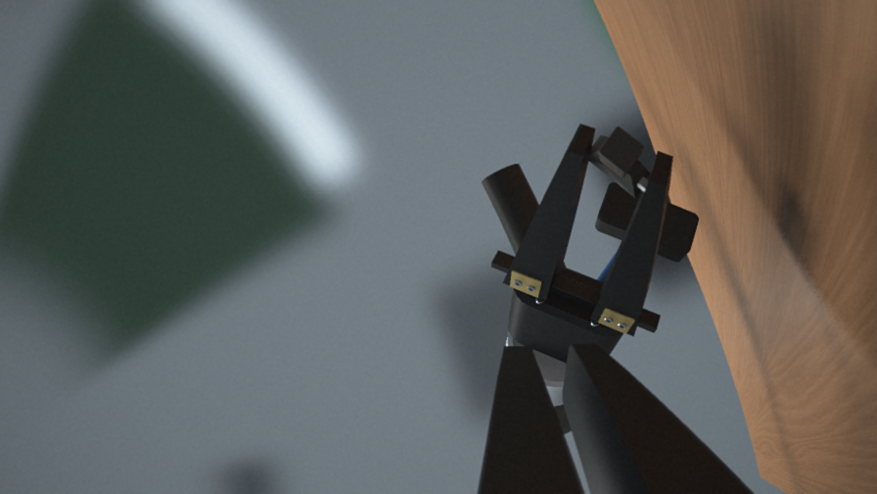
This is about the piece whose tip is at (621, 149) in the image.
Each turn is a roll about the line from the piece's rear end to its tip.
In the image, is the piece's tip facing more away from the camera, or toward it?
Toward

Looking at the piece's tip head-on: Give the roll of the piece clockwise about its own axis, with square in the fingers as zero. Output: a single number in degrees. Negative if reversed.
18.8

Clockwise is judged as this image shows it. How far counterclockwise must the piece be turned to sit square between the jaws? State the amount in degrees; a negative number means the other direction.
18.8
